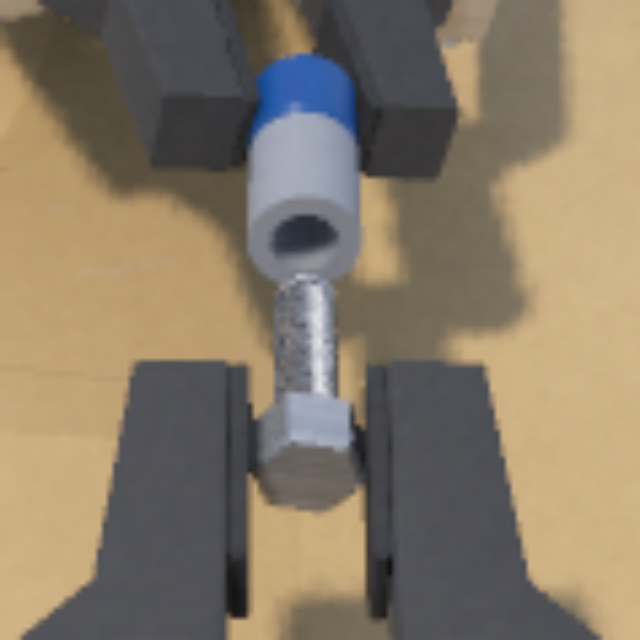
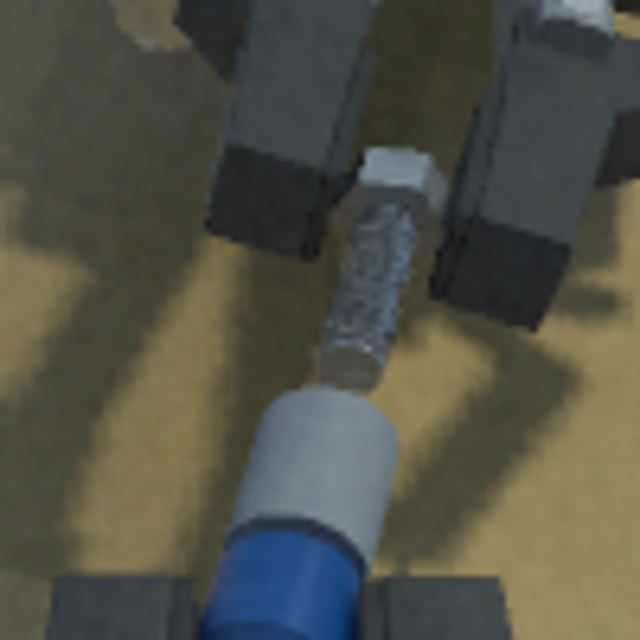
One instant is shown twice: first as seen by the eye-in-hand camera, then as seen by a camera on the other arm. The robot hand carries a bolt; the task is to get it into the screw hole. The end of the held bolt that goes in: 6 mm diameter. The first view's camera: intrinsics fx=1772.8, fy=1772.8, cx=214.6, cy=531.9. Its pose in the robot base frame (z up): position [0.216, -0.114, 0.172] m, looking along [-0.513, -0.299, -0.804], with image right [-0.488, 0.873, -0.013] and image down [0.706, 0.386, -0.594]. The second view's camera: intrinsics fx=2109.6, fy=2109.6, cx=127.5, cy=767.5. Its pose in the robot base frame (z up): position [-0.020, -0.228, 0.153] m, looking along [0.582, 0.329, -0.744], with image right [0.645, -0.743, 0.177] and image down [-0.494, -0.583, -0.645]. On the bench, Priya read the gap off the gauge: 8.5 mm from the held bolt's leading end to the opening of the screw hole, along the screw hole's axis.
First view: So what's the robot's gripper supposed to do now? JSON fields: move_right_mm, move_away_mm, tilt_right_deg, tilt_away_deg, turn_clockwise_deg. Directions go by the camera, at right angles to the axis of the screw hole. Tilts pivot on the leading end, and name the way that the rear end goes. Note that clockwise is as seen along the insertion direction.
{"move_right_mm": 0.0, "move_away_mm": 0.0, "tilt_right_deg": 0, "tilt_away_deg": 0, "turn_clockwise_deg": 0}
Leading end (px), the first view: (305, 298)
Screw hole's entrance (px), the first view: (304, 243)
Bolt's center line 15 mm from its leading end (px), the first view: (307, 406)
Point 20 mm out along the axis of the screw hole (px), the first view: (306, 380)
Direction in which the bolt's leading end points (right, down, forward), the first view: [0.03, -0.74, 0.68]
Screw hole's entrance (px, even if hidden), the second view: (328, 441)
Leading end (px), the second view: (348, 370)
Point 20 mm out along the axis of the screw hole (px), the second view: (372, 280)
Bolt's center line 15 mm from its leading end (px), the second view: (379, 254)
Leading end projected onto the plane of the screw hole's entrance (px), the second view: (328, 441)
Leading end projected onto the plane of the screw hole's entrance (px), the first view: (304, 243)
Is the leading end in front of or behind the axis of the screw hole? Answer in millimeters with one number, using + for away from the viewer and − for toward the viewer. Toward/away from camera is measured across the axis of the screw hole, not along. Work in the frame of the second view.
0.0
